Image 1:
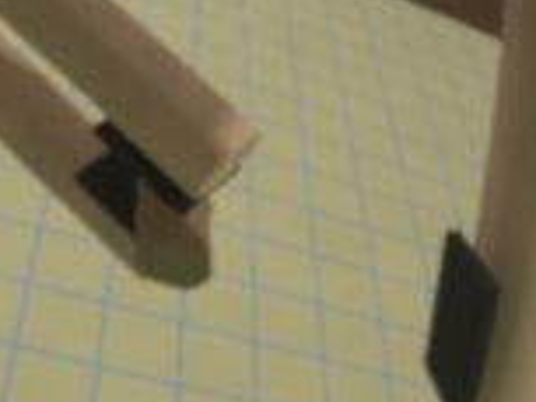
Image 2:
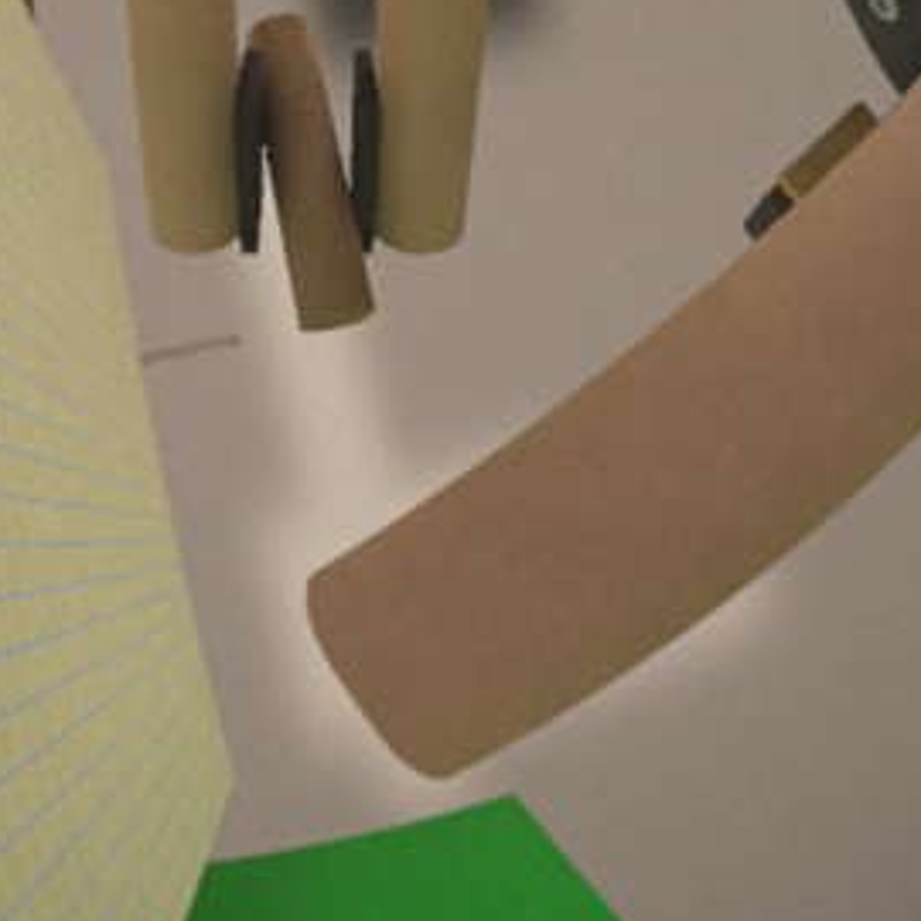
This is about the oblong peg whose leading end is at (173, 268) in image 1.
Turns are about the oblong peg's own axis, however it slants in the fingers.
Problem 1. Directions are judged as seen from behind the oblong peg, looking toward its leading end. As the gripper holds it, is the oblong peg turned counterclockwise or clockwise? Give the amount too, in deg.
Counterclockwise, 10 degrees
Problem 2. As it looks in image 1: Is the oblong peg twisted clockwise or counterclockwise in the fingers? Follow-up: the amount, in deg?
Clockwise, 10 degrees
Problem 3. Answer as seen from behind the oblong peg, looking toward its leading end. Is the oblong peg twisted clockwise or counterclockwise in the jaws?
Counterclockwise
